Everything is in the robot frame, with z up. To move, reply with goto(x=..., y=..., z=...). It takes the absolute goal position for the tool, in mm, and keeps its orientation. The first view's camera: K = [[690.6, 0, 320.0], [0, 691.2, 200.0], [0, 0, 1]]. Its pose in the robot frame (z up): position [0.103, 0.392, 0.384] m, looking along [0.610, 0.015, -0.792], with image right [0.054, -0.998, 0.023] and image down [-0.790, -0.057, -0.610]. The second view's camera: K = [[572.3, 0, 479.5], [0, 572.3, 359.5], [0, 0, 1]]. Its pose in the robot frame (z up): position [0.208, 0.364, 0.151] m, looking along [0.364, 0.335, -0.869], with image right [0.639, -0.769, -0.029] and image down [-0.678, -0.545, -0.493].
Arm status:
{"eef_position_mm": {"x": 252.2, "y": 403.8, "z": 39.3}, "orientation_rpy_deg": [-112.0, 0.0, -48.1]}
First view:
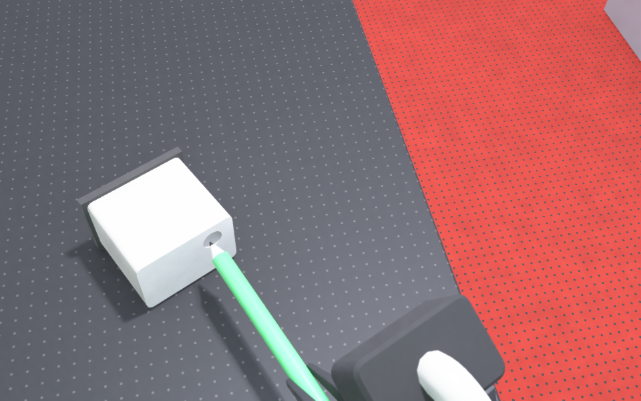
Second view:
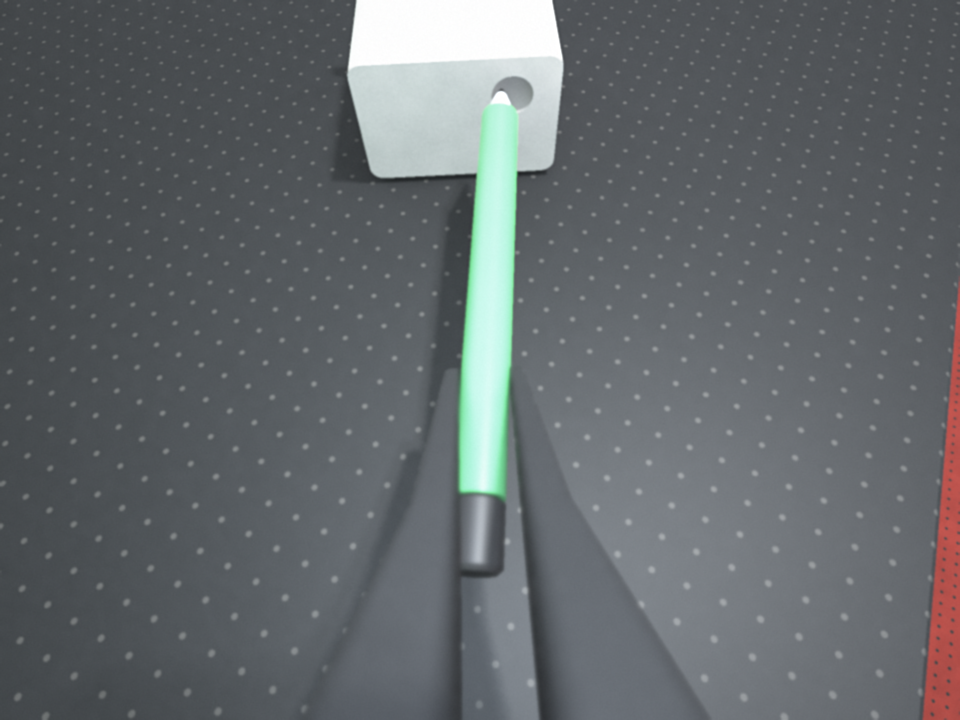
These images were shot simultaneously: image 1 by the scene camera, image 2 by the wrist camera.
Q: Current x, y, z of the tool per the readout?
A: {"x": 252.2, "y": 403.8, "z": 39.3}
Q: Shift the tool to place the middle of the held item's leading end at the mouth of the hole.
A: goto(x=257.6, y=403.6, z=34.4)
